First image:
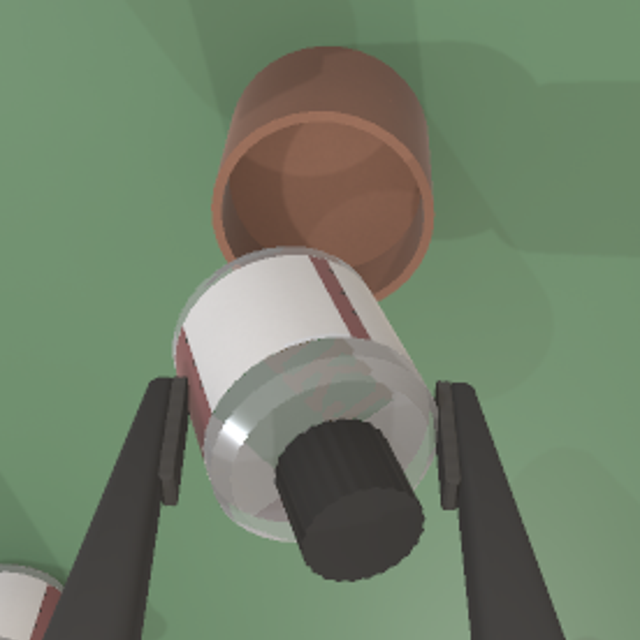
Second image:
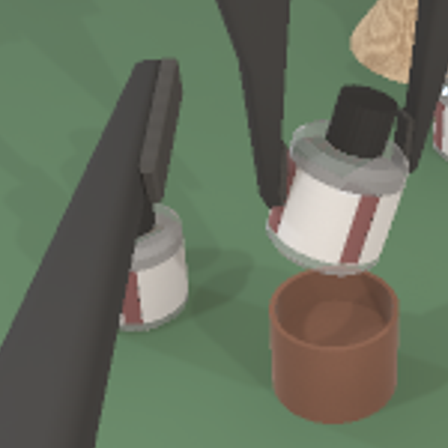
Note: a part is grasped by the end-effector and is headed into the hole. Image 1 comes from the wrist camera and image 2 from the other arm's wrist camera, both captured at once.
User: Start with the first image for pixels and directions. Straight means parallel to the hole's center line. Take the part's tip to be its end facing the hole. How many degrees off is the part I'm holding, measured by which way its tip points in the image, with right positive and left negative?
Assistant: -18°

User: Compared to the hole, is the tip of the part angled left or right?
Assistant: Left.

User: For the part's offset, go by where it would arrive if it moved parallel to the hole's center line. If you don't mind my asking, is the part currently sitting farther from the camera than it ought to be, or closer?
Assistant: farther

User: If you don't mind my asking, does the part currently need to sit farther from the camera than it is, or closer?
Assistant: closer
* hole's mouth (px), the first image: (322, 219)
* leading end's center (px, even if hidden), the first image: (273, 332)
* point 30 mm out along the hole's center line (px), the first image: (312, 331)
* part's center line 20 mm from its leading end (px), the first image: (312, 421)
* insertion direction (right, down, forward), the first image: [0.03, -0.66, 0.75]
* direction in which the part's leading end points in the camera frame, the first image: [-0.29, -0.64, 0.71]
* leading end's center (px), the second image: (320, 247)
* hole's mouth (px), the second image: (334, 306)
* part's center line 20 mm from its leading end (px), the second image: (344, 176)
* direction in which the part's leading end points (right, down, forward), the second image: [-0.31, 0.87, 0.39]
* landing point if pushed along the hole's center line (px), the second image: (321, 322)
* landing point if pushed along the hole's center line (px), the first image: (285, 243)
